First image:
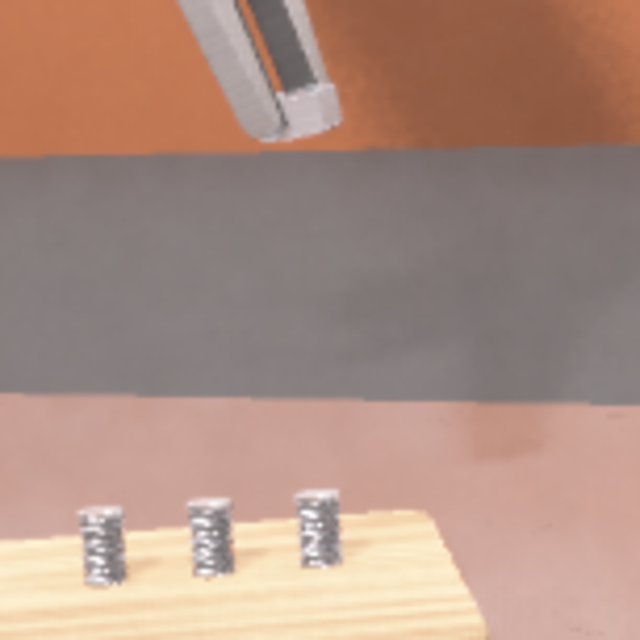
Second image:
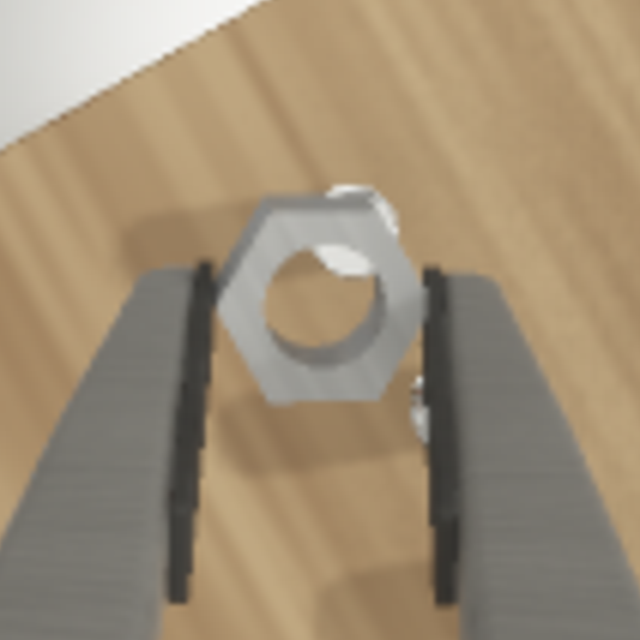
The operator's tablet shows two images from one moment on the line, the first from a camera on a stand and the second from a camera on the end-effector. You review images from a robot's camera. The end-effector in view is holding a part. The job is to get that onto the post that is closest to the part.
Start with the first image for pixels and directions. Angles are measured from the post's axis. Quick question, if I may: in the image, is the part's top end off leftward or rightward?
It is off 9° leftward.
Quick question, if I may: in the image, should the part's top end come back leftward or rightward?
It should come back 9° rightward.
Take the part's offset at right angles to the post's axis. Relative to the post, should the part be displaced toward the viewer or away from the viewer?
Toward the viewer
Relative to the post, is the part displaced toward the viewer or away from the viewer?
Away from the viewer
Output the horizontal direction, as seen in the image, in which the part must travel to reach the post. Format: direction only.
left
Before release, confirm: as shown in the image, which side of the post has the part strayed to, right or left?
Right
